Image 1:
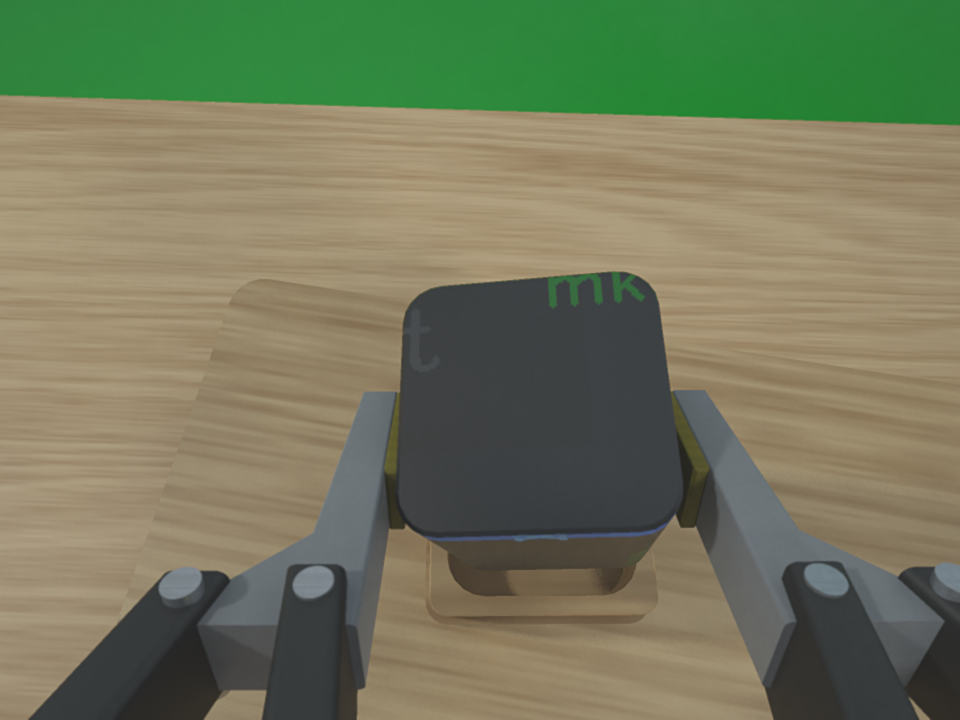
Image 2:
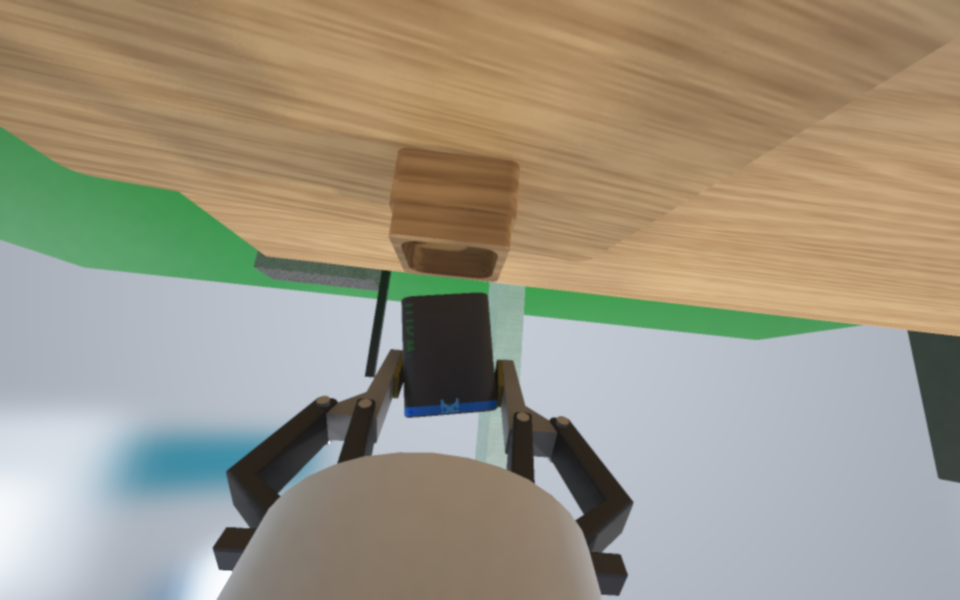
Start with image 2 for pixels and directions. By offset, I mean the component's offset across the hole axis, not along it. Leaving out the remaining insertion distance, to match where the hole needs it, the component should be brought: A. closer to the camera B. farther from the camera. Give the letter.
A
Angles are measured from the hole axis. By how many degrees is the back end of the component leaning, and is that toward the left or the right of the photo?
9°, toward the right.
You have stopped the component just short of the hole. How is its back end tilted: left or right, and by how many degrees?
Right, 9°
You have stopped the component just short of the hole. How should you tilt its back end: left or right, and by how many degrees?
Left, 9°
